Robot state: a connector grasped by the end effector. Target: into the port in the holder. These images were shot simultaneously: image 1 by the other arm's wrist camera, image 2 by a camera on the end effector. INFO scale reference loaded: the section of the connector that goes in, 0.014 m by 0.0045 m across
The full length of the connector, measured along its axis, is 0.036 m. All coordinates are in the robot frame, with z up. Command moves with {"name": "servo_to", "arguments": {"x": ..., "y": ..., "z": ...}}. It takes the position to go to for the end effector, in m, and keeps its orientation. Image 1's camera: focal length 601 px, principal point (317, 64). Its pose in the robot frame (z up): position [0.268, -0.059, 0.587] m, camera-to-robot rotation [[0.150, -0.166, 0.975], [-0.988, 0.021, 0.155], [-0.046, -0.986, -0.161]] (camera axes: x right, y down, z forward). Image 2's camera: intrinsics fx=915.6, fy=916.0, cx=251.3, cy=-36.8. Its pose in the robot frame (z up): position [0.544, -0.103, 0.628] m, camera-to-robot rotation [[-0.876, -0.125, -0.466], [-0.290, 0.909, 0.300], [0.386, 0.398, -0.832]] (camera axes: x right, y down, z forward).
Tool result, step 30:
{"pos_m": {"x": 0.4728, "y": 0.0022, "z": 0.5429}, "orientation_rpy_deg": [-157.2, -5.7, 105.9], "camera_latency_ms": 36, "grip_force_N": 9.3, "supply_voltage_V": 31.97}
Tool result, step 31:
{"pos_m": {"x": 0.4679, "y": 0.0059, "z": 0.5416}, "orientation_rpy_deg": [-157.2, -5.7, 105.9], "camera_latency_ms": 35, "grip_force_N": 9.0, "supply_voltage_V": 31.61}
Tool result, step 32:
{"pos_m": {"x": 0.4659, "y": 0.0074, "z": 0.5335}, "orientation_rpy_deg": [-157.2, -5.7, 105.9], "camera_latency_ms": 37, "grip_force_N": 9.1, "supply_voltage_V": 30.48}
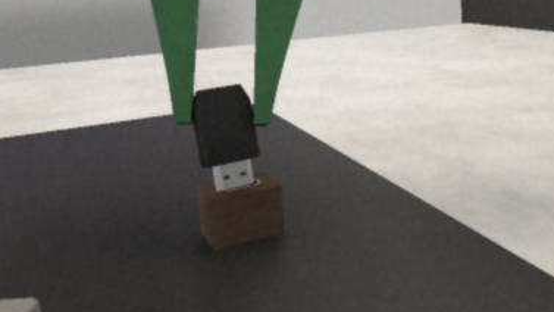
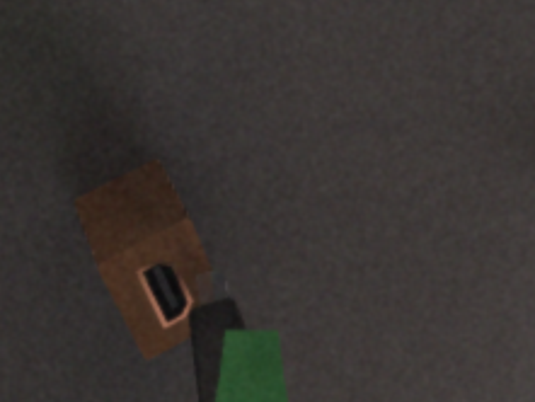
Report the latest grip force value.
9.1 N

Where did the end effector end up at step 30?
{"x": 0.4728, "y": 0.0022, "z": 0.5429}

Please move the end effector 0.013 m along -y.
{"name": "servo_to", "arguments": {"x": 0.4659, "y": -0.0056, "z": 0.5335}}
